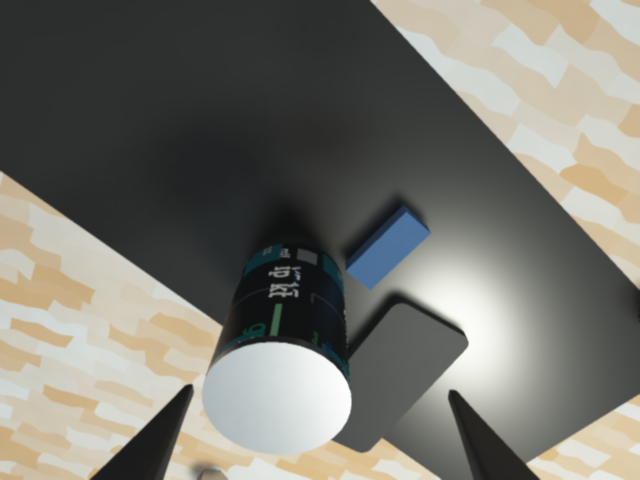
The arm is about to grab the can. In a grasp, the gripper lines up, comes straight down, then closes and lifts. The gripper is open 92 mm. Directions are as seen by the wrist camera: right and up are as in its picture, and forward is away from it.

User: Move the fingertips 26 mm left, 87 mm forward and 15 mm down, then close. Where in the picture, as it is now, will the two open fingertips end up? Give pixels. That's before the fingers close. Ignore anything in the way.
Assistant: [191, 363] and [356, 367]

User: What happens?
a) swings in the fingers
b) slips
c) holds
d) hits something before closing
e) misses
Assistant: c

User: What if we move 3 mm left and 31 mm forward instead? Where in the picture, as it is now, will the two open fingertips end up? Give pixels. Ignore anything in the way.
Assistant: [206, 364] and [420, 368]

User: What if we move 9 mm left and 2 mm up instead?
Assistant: [168, 382] and [423, 387]
